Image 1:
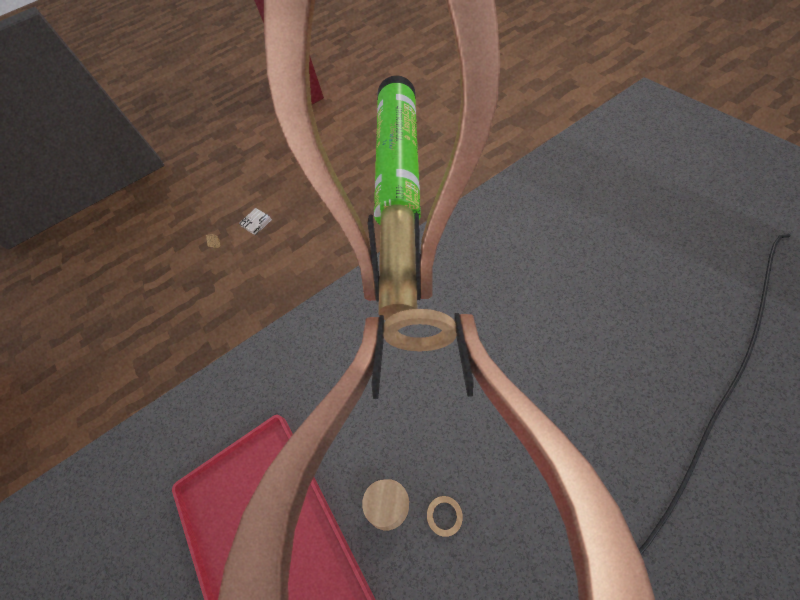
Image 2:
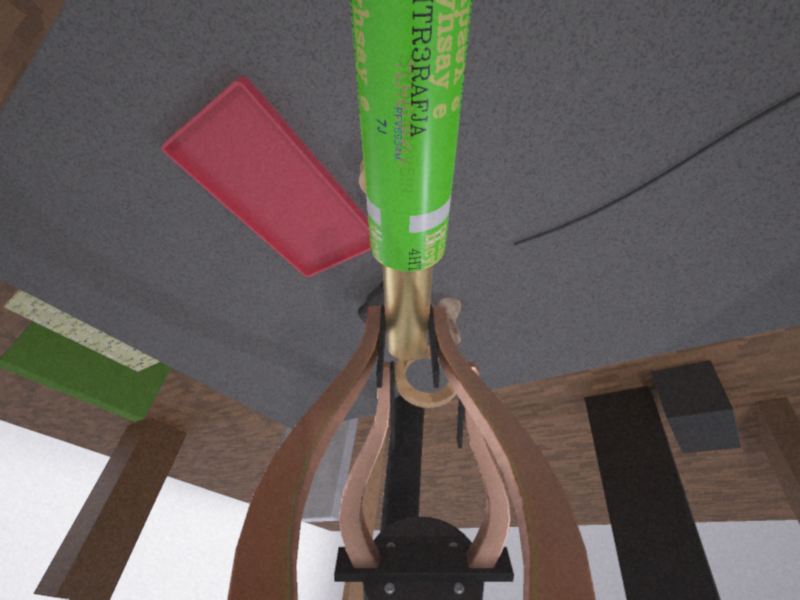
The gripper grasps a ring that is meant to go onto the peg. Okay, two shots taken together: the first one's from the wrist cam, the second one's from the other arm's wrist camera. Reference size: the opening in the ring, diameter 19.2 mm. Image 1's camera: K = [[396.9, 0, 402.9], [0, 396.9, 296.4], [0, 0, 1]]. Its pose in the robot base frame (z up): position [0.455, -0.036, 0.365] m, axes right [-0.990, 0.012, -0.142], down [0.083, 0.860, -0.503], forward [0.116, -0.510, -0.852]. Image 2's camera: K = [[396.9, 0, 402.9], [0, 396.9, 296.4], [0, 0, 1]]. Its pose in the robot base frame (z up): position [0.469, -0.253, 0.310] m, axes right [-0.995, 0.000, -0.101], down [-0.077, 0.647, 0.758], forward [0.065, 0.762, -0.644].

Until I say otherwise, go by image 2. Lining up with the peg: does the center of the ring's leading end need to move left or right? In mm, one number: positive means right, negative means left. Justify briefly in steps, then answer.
Leading end at (427, 372), peg at (406, 343)
Gap along the axis ≈ 10.3 mm
Pushed straight on, it lands at (429, 359)
Its miss has a component of 23.0 px right
Scale that way ≈ 2.45 px/mm
Offset = 23.0 / 2.45 = 9.4 mm
So: -9.4
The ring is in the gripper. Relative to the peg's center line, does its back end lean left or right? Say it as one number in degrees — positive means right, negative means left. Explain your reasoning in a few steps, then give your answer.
Leading end at (427, 372)
10 mm back along its center line: (426, 384)
If it were straight, that would be at (426, 383)
The difference has a component of 0.5 px left
At about 2.28 px/mm, that's 0.5 / 2.28 = 0.2 mm
Its back end leans asin(0.2 / 10) = 1° that way, so its leading end points right
So: -1
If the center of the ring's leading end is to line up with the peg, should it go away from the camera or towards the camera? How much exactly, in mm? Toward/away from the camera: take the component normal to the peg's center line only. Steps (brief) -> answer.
Image 2: leading end at (427, 372), peg at (406, 343)
Image 1: leading end at (419, 326), peg at (398, 313)
Let g be the gap along the axis, d the offset away from image 2's camera, and s the offset to the right in image 2
s ≈ 9.4 mm
In image 2 it looks 12.0 mm out along the axis: 0.55 g - 0.83 d + 0.04 s = 12.0
In image 1 it looks 5.3 mm out along the axis: 0.88 g + 0.47 d - 0.05 s = 5.3
Solving: g = 10.4 mm, d = -7.1 mm
So: 7.1 mm away
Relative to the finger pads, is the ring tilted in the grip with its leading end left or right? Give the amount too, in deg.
1 degree right
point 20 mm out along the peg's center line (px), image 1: (398, 357)
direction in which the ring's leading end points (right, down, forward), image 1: [0.01, -0.84, 0.54]
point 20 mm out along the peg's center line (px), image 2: (406, 367)
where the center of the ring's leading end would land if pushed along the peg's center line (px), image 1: (418, 303)
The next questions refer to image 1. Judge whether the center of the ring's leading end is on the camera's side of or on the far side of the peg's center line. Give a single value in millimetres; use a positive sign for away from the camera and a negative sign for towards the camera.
-7.8
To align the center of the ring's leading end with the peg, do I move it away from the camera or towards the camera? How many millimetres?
7.8 mm away
